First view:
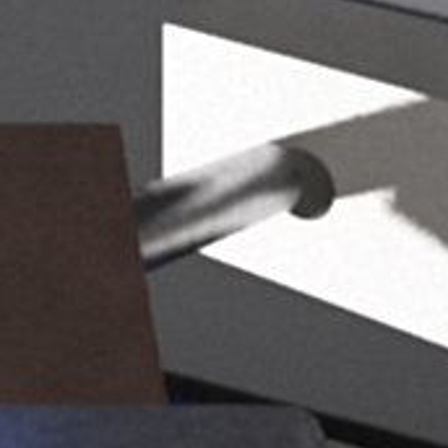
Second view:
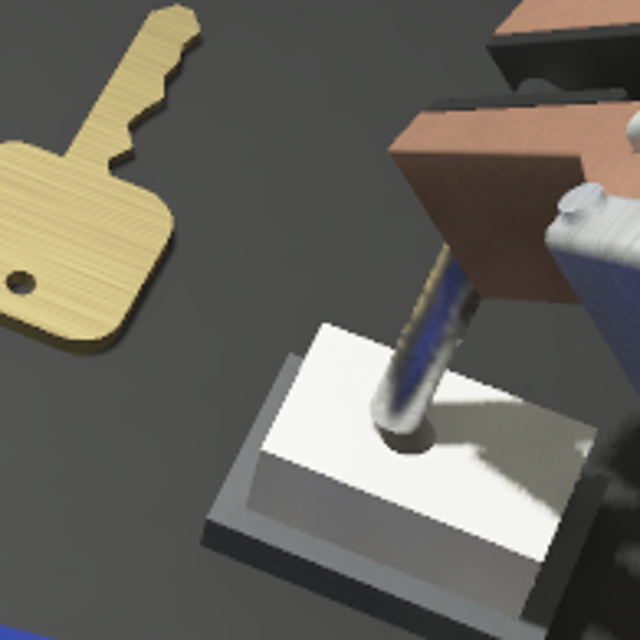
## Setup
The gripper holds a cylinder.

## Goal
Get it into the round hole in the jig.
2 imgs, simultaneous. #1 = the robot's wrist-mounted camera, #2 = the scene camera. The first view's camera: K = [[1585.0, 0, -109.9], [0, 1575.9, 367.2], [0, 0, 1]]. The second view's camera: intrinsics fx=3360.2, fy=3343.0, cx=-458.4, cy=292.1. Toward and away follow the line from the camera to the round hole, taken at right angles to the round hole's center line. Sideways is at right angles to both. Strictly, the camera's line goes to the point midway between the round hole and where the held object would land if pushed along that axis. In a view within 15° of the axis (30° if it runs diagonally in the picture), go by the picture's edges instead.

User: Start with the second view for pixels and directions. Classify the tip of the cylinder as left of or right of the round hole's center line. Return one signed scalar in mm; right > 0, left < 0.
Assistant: -2.1

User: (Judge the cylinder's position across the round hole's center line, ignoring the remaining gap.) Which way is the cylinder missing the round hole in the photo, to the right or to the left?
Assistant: It's missing it to the left.

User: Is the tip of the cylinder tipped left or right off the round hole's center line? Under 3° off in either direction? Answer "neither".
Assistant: left

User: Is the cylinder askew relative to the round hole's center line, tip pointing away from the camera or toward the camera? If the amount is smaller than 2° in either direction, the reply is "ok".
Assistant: toward

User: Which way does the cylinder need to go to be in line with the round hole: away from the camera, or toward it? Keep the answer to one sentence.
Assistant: It needs to go toward the camera.

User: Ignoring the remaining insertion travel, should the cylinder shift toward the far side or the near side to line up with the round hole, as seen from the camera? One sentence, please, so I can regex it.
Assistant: It should shift toward the near side.

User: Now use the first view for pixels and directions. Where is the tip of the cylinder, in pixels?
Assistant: [266, 180]

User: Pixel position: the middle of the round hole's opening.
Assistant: [301, 184]

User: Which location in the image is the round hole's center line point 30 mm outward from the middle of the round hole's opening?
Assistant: [59, 343]

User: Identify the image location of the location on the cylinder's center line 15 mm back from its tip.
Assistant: [167, 219]

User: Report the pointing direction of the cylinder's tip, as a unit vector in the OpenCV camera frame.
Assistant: [0.67, -0.28, 0.69]

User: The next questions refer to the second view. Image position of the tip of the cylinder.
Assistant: [394, 413]

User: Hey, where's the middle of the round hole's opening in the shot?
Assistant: [407, 432]

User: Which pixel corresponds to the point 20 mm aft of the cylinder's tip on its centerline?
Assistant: [453, 292]

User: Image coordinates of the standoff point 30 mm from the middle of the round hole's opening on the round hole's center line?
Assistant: [458, 277]

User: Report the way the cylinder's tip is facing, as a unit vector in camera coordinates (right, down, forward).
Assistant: [-0.16, 0.72, 0.68]

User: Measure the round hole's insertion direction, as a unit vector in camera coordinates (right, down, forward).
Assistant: [0.01, 0.61, 0.79]

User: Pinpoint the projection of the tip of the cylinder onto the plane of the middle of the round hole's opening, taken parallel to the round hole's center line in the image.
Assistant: [391, 422]

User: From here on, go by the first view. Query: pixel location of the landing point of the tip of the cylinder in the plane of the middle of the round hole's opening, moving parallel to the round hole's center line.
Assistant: [279, 171]
